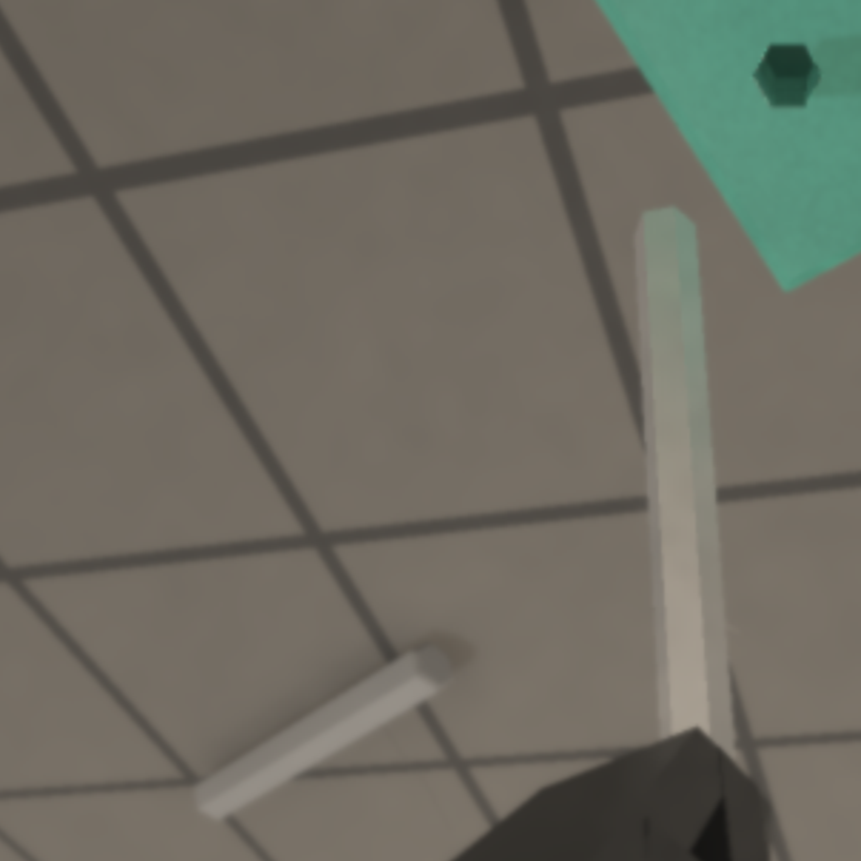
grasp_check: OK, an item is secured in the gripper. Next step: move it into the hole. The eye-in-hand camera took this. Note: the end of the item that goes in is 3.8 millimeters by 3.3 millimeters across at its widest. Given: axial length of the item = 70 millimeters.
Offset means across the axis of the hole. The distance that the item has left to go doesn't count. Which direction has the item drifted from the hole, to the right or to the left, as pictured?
It has drifted to the left.
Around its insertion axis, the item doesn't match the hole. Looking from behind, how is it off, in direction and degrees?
Counter-clockwise by 6°
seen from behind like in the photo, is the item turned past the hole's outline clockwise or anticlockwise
anticlockwise
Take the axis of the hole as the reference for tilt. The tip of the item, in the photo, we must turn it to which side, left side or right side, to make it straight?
right
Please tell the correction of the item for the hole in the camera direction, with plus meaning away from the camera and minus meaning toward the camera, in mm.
-4.8 mm
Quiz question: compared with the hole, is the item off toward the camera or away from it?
Away from it
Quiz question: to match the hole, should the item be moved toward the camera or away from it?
Toward it
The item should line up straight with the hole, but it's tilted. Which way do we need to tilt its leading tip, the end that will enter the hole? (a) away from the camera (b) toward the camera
a
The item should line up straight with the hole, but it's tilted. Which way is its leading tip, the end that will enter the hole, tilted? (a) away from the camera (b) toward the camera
b
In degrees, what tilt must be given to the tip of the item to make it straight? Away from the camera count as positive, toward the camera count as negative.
+14°
